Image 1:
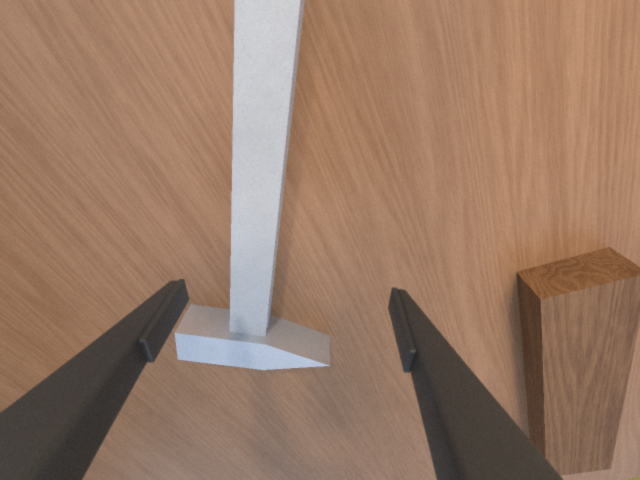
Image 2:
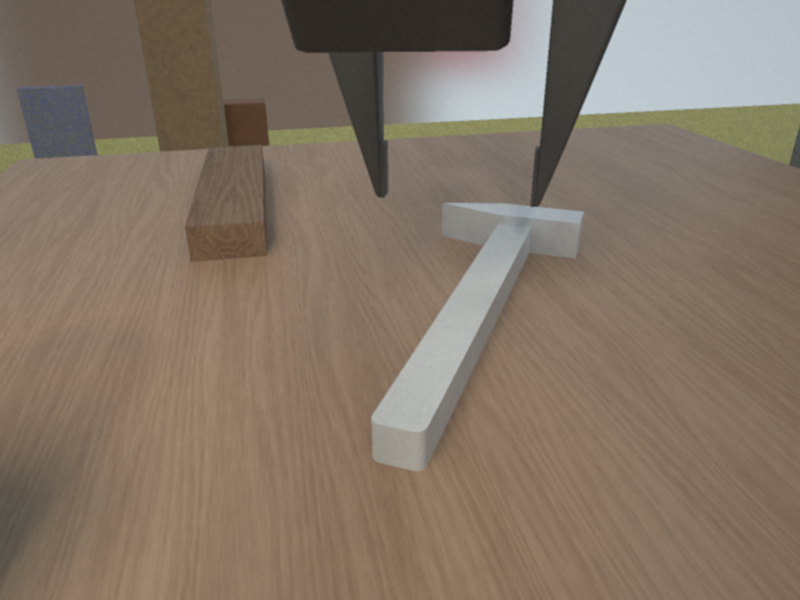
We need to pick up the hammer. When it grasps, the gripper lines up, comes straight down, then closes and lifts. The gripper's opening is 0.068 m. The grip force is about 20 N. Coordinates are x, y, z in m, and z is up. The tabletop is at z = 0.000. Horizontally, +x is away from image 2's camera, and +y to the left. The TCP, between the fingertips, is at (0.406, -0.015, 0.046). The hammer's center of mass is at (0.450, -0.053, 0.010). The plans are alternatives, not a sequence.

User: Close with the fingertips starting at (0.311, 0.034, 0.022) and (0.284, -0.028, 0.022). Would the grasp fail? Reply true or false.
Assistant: true

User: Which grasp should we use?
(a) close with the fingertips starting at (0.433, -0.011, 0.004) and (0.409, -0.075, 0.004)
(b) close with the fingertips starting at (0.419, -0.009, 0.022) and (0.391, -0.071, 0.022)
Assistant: (a)

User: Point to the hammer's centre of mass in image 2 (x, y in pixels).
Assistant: (516, 237)

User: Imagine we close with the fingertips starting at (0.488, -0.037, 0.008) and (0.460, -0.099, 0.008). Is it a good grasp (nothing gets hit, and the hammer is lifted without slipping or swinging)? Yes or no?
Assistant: No

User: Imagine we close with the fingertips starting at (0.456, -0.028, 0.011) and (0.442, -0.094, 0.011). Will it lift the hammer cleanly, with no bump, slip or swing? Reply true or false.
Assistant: true

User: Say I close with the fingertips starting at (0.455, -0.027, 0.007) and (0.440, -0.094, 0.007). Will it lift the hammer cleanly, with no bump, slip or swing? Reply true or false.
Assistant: true

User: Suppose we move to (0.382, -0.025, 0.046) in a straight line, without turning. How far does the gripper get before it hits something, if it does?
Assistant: All the way

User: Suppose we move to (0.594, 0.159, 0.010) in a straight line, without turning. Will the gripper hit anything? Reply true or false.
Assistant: true
